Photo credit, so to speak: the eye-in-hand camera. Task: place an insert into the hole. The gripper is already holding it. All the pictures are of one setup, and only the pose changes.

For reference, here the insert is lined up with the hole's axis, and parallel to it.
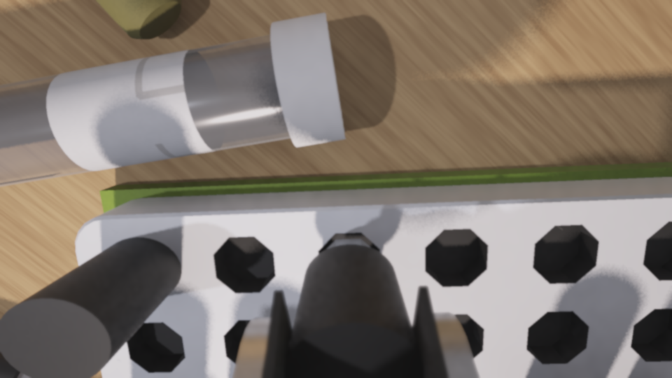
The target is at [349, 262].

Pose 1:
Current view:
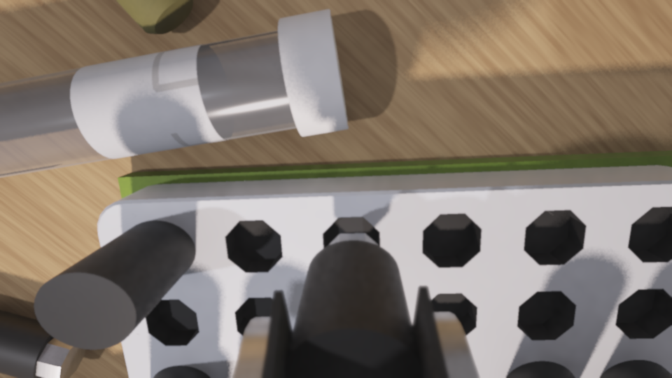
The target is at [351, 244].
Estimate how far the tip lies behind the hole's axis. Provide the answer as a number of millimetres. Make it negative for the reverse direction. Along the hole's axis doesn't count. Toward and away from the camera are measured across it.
0

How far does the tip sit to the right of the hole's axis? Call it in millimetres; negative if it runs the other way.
0

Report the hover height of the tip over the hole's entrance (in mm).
10 mm

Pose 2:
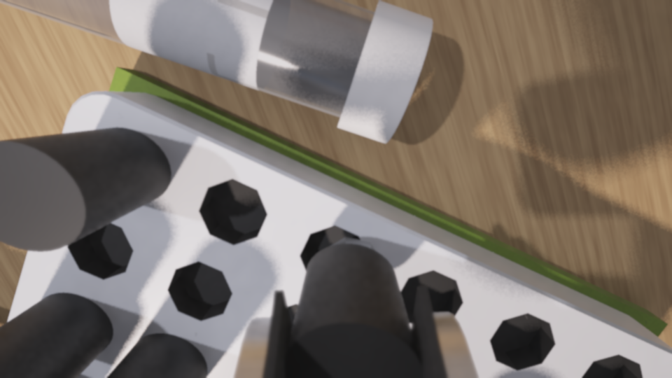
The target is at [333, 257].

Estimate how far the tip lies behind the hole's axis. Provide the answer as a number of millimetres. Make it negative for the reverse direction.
2

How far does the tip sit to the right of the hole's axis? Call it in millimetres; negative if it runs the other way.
4

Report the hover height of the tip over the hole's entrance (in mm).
0 mm

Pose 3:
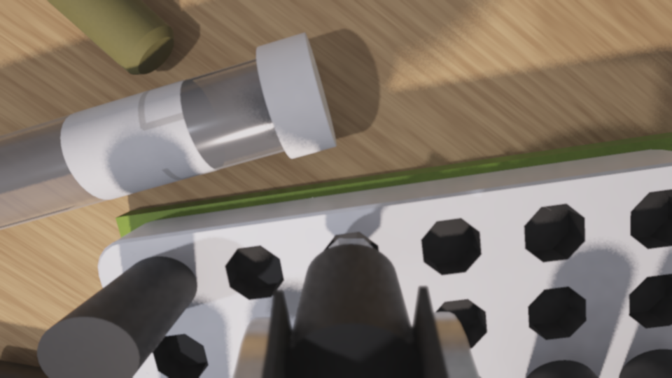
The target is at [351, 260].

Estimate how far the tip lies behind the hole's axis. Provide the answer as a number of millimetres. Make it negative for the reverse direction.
-2

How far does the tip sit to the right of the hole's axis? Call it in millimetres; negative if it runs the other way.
0

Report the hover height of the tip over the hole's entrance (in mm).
8 mm

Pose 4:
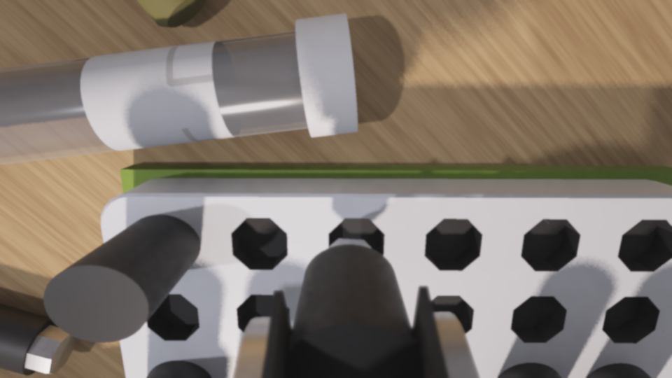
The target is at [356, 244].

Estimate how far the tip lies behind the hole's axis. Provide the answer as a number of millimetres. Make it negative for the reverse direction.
0

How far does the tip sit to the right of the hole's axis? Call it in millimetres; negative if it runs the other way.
-2

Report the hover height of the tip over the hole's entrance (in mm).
12 mm

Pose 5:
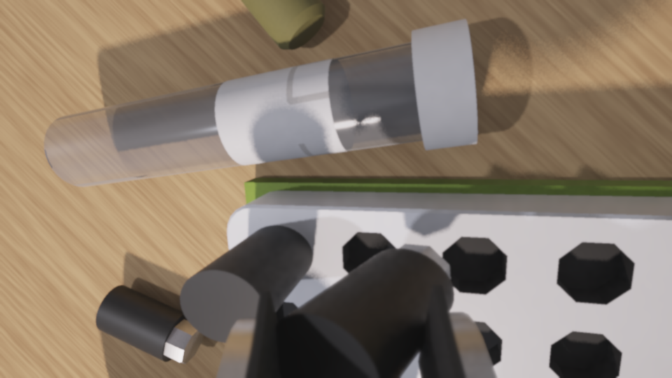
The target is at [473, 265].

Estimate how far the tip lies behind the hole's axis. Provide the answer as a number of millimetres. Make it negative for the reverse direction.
-3

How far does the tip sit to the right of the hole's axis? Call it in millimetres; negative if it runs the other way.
-12

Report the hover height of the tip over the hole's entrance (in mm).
11 mm

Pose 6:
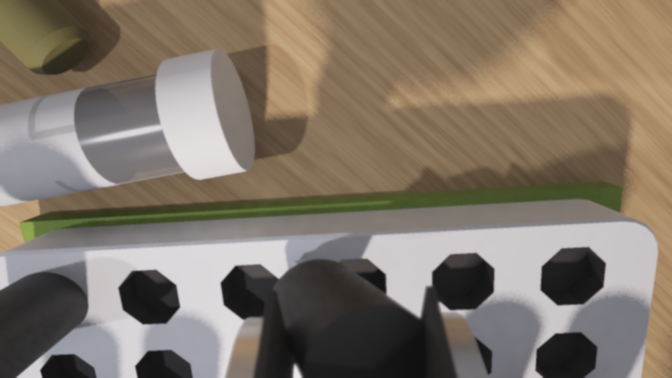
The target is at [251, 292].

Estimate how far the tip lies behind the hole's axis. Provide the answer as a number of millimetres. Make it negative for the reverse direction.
-8

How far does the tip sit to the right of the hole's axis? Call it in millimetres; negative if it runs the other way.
12

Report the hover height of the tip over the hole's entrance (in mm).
3 mm

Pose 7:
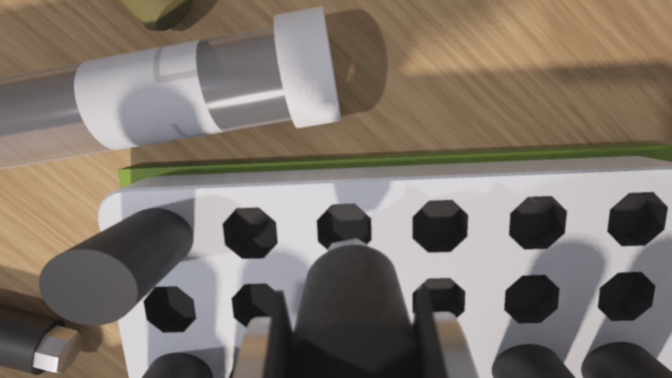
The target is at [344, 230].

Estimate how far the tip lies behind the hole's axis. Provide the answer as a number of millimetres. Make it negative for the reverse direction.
4

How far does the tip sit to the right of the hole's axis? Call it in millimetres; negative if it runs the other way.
1

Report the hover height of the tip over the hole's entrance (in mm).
15 mm
